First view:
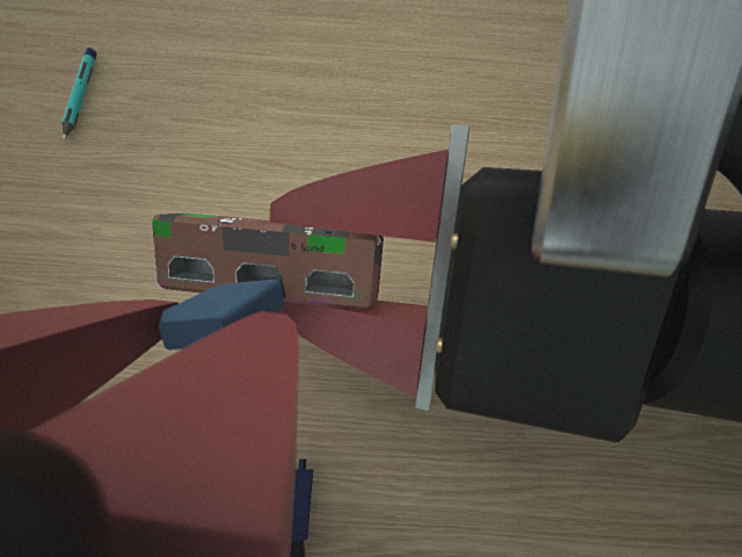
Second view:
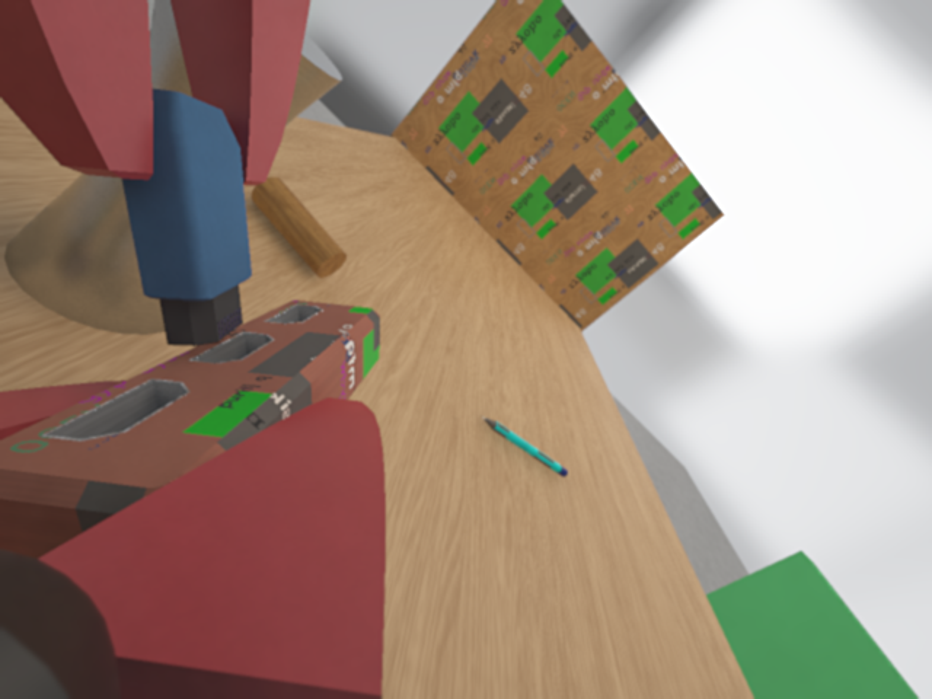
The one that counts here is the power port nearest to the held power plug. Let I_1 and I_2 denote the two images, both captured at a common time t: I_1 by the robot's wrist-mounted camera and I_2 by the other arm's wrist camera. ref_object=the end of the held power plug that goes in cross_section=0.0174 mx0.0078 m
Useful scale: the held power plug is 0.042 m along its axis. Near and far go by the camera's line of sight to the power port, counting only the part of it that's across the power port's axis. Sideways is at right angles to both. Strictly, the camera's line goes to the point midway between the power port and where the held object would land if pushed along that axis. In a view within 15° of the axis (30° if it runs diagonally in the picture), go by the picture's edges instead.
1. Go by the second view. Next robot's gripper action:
Twist the held power plug 11° clockwise, as seen from its rear end. Shift the held power plug 5 mm to the right. Then push it straight in.
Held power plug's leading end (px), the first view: (262, 288)
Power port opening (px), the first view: (259, 275)
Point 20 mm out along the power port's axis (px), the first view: (233, 290)
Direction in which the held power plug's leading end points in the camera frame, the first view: [0.09, -0.24, 0.97]
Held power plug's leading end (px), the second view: (211, 331)
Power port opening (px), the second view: (239, 347)
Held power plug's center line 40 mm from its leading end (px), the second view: (181, 112)
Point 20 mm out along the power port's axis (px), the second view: (228, 252)
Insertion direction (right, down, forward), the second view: [-0.09, 0.93, 0.35]
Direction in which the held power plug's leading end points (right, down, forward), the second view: [-0.09, 0.93, 0.35]
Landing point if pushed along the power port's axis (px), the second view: (214, 349)
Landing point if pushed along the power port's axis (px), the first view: (266, 286)
